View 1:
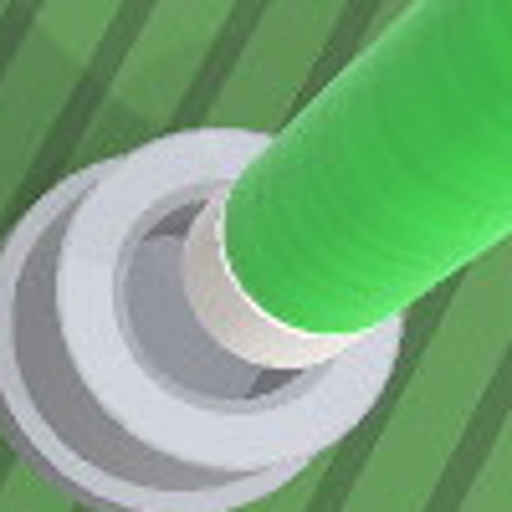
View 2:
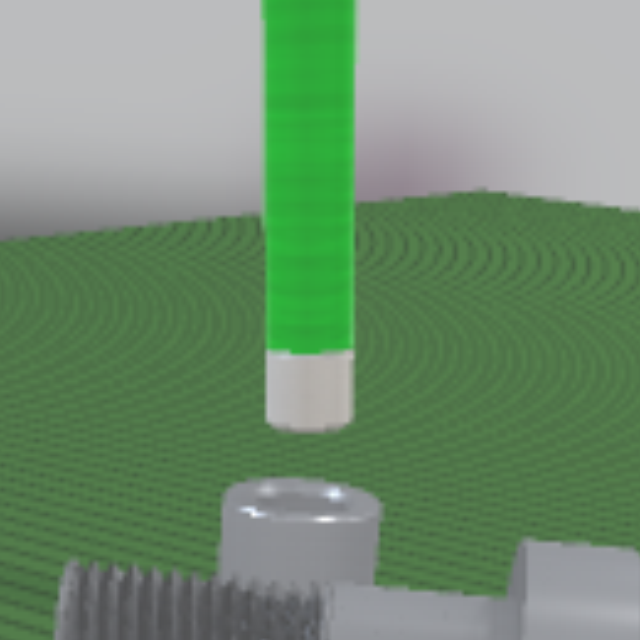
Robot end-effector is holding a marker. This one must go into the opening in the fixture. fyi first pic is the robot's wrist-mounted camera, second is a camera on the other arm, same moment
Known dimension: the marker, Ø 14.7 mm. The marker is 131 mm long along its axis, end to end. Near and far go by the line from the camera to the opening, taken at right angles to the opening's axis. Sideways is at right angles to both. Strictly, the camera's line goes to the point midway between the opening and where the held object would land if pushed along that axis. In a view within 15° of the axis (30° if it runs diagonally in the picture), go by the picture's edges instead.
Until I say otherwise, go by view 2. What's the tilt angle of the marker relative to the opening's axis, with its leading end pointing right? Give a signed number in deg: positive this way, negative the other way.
5
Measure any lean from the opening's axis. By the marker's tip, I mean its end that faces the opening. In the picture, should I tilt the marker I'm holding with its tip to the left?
Yes
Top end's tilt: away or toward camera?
away
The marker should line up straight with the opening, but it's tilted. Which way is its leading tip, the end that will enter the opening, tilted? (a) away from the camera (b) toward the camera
b
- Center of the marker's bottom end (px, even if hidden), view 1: [274, 276]
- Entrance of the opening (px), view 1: [230, 296]
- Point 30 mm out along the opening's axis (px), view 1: [326, 240]
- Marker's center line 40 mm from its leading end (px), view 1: [438, 139]
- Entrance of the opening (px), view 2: [302, 498]
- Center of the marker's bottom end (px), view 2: [309, 425]
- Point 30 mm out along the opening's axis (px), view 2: [317, 321]
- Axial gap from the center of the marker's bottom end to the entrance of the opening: 1.26 cm
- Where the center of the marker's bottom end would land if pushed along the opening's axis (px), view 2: [303, 497]
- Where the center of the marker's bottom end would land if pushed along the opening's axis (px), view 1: [236, 298]
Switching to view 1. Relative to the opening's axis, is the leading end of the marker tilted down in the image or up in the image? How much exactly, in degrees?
Down, 3°
